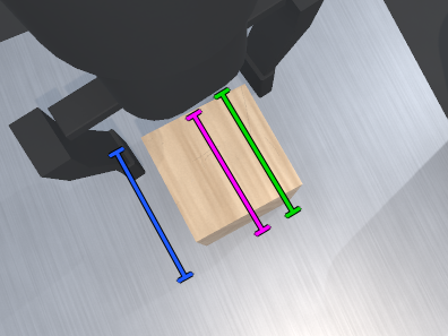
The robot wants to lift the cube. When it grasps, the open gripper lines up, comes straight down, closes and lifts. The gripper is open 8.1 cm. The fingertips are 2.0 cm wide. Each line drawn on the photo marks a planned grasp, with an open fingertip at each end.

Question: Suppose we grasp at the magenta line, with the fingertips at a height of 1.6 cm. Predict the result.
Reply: It's held firmly, and lifts cleanly.
